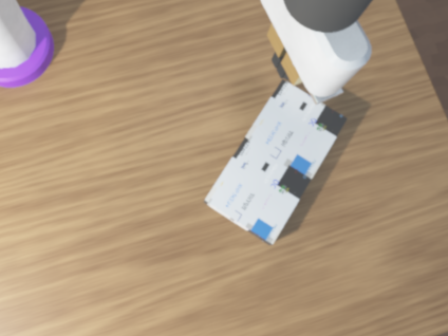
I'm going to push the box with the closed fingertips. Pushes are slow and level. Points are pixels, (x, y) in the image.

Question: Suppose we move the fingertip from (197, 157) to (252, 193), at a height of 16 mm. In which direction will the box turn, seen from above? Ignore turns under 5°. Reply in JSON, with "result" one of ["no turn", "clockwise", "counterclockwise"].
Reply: {"result": "counterclockwise"}
